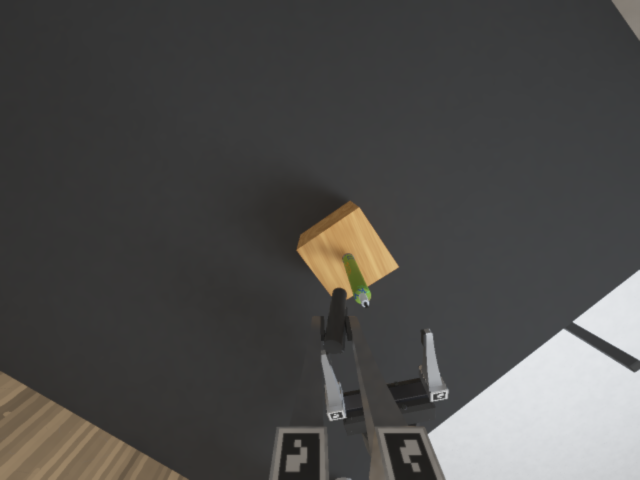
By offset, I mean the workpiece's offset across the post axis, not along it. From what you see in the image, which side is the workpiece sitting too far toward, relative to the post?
The left
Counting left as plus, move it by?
-17 mm
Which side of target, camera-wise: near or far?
Near.
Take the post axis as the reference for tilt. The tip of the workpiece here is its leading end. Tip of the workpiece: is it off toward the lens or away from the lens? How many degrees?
Toward the lens, 7°
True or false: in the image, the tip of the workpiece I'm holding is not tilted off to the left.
True
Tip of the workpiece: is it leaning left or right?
Right.
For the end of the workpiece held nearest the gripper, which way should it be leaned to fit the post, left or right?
right
